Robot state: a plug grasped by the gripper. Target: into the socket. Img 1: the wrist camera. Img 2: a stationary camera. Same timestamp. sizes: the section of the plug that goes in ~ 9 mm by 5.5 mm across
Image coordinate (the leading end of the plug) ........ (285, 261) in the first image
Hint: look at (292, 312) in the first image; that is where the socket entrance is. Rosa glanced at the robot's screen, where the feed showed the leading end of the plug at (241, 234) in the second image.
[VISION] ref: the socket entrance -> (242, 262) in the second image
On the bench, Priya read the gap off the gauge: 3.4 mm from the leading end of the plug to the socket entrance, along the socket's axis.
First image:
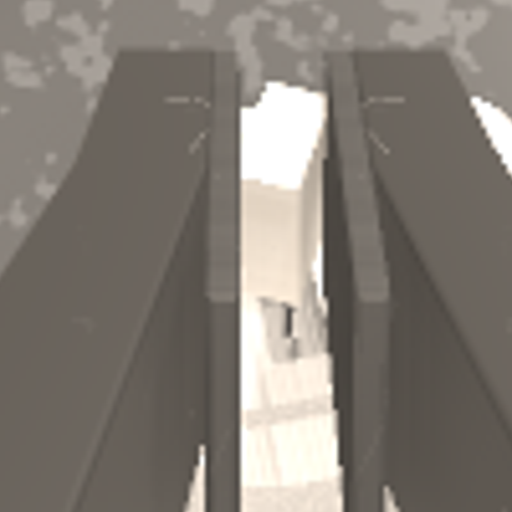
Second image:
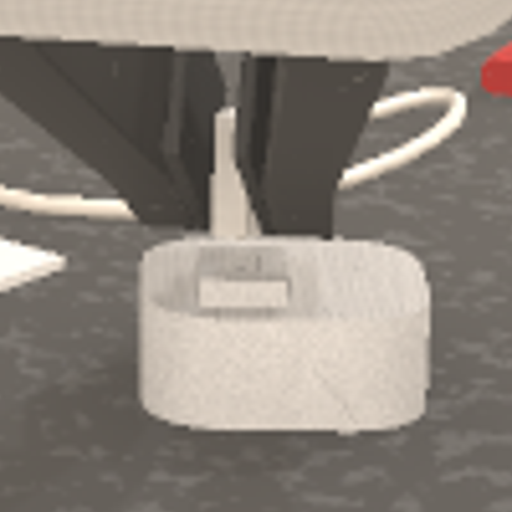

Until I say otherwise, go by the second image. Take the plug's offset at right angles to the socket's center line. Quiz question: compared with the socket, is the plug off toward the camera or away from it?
Away from it
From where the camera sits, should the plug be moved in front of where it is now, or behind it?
in front
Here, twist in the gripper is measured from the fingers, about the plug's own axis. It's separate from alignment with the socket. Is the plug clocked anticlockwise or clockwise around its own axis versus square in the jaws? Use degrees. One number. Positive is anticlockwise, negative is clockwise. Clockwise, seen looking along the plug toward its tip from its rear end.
-18
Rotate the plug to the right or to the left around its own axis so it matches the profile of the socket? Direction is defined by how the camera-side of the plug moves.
Right
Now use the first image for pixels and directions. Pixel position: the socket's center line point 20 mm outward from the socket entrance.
(298, 208)
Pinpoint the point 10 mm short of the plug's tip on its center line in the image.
(284, 197)
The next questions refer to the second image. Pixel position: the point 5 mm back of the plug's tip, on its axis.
(242, 202)
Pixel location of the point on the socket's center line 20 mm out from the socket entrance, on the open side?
(246, 138)
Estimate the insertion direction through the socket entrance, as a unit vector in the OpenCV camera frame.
[-0.02, 0.95, 0.30]
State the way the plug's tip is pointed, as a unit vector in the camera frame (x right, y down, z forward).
[-0.02, 0.98, 0.18]
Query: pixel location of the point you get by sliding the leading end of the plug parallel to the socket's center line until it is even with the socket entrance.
(240, 255)
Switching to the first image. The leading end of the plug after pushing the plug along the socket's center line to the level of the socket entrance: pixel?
(284, 278)
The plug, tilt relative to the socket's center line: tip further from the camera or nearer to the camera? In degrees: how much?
Nearer, 7°
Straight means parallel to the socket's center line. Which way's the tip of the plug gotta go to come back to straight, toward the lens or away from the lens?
Away
